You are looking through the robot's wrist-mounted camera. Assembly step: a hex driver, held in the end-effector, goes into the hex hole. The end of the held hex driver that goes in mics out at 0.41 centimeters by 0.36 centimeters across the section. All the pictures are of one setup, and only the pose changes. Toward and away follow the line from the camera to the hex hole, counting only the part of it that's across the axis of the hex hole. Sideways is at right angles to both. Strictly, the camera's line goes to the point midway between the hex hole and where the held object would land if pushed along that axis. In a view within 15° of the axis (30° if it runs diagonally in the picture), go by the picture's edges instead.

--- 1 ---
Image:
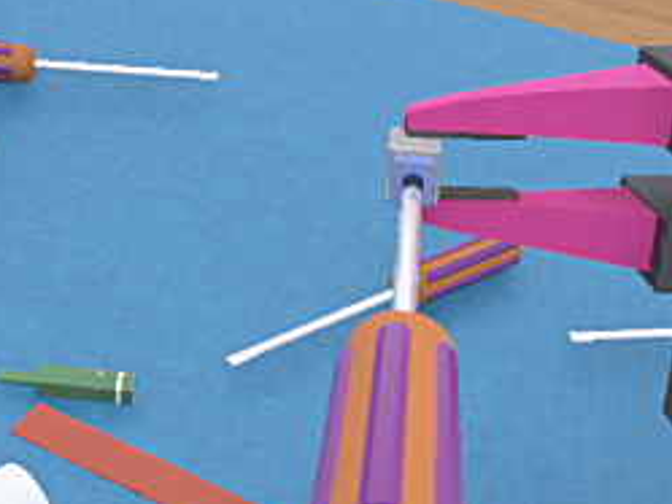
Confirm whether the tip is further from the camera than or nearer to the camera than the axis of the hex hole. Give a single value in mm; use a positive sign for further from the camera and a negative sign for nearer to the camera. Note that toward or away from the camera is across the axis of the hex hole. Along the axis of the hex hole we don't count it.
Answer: 0.0
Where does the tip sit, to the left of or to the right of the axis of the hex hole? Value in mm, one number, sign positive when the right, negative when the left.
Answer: 0.0
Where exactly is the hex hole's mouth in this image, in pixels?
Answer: [412, 184]
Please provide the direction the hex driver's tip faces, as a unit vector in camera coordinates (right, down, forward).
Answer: [0.05, -0.46, 0.88]

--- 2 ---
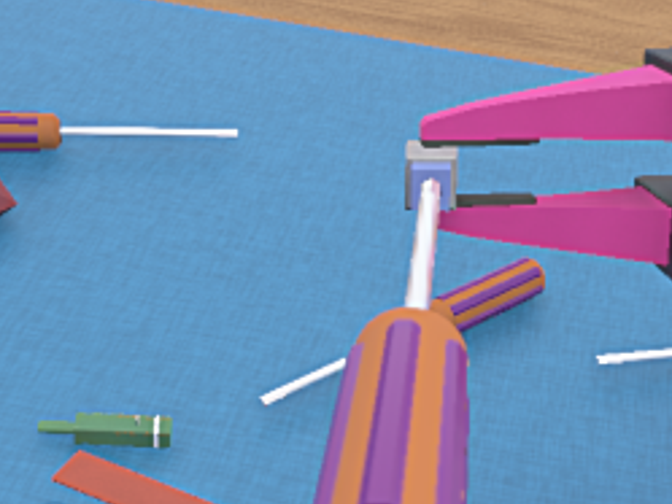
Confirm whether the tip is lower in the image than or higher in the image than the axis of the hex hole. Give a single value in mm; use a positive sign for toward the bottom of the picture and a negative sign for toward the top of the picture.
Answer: -4.1
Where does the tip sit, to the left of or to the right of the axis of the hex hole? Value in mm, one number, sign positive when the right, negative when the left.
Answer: 0.2
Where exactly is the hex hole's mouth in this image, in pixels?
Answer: [430, 190]
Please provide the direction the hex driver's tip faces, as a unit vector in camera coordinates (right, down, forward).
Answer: [0.07, -0.47, 0.88]

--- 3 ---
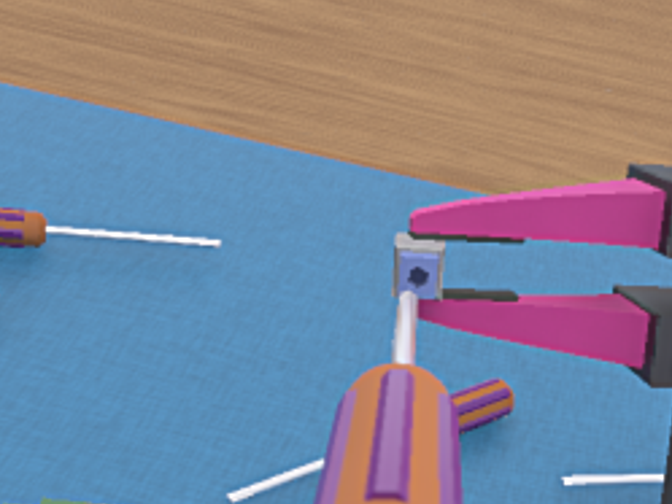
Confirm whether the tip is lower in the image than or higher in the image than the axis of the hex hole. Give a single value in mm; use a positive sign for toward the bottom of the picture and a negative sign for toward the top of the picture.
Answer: 1.6
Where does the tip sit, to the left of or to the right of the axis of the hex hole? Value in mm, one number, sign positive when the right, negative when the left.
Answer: -2.0
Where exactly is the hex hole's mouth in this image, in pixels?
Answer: [417, 278]
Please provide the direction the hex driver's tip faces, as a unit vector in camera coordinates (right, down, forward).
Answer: [0.04, -0.32, 0.95]

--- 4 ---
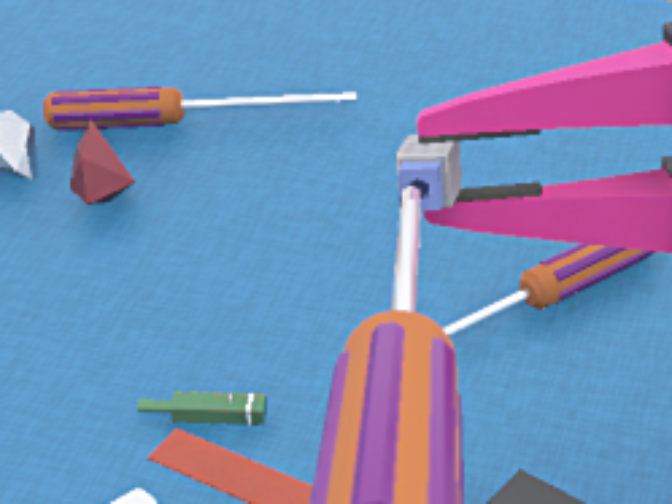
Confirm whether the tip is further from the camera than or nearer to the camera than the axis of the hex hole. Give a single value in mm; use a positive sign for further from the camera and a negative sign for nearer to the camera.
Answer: -1.5
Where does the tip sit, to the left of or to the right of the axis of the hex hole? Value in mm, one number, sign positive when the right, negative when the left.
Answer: -0.9
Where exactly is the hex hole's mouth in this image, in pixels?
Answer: [418, 190]
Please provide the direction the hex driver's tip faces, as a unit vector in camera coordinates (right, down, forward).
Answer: [0.05, -0.46, 0.88]

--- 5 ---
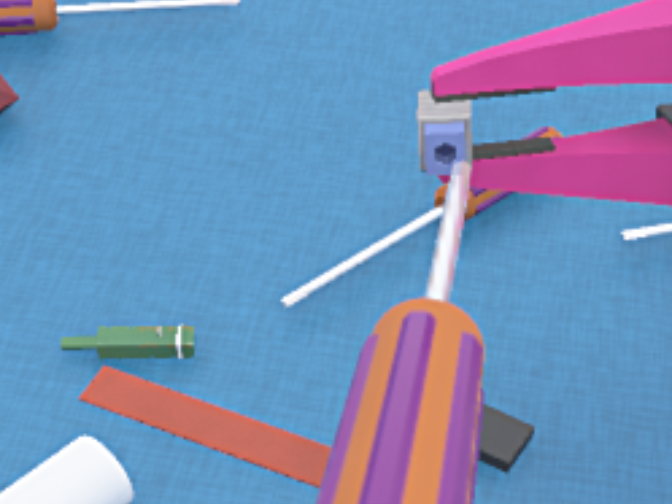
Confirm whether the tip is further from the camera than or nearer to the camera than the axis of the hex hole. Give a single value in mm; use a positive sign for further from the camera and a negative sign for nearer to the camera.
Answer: -0.4
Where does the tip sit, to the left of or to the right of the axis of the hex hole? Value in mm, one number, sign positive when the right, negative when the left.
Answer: 3.3
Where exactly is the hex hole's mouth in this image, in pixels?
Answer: [445, 154]
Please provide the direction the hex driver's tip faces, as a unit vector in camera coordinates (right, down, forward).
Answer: [0.12, -0.50, 0.86]

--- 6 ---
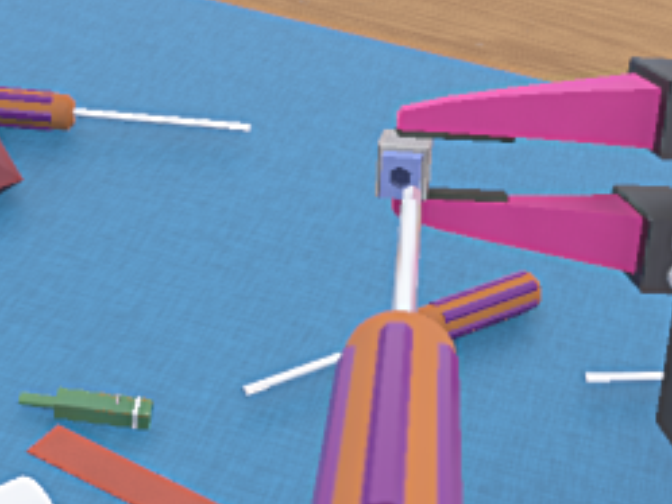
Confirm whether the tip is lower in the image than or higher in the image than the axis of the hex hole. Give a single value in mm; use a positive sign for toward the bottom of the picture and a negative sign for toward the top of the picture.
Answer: -0.1
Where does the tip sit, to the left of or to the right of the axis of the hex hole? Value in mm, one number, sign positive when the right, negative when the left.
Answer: 3.6
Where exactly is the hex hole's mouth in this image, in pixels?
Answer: [399, 178]
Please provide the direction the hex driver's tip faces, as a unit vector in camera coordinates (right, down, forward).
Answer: [0.05, -0.46, 0.88]
